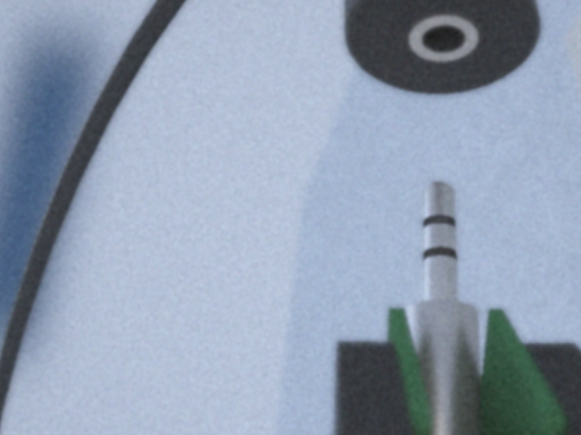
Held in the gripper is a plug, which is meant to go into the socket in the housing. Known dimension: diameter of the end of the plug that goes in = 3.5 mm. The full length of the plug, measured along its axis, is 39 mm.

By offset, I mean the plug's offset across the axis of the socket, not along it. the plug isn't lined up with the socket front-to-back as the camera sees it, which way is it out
back, away from the camera
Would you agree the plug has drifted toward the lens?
No
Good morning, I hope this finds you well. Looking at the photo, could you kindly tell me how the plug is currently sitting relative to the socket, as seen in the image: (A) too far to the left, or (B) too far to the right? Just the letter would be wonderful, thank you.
A
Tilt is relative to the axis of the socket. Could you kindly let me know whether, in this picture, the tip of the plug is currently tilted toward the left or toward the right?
The tip is tilted toward the right.
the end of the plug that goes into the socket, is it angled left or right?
right
